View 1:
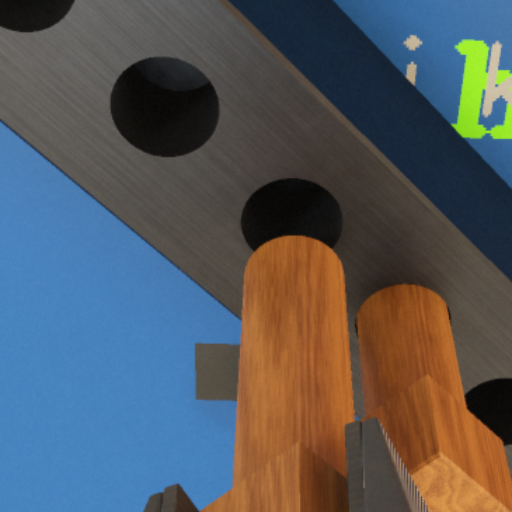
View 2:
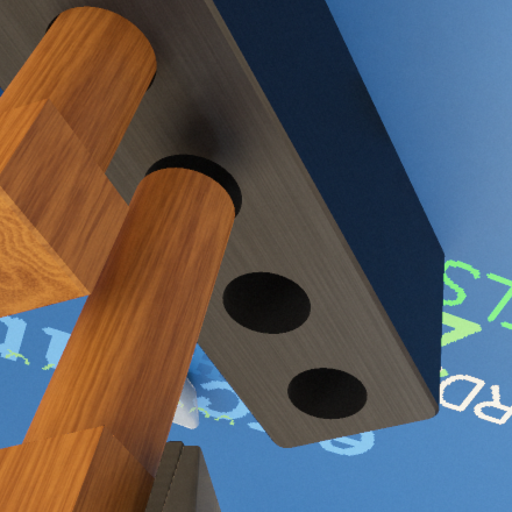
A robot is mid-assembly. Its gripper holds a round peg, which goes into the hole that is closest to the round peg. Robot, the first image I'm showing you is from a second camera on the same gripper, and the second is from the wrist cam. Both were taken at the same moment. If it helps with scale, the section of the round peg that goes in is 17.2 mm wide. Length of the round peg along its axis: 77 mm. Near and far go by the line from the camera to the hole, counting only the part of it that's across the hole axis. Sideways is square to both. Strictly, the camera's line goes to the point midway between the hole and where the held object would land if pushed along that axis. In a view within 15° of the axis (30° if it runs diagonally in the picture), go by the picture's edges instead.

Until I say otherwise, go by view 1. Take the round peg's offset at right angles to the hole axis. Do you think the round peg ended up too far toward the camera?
No

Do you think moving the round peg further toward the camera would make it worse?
No
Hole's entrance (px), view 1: (291, 223)
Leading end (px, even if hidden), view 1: (294, 271)
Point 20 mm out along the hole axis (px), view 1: (292, 287)
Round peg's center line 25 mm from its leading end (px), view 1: (294, 360)
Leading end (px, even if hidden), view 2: (187, 200)
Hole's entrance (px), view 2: (193, 193)
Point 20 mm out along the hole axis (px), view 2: (166, 266)
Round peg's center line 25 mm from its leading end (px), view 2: (150, 300)
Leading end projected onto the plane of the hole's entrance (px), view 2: (197, 173)
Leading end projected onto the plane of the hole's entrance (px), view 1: (293, 247)

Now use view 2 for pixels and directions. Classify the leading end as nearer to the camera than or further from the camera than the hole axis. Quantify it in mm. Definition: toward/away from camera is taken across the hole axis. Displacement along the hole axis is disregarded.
Nearer, 5.0 mm
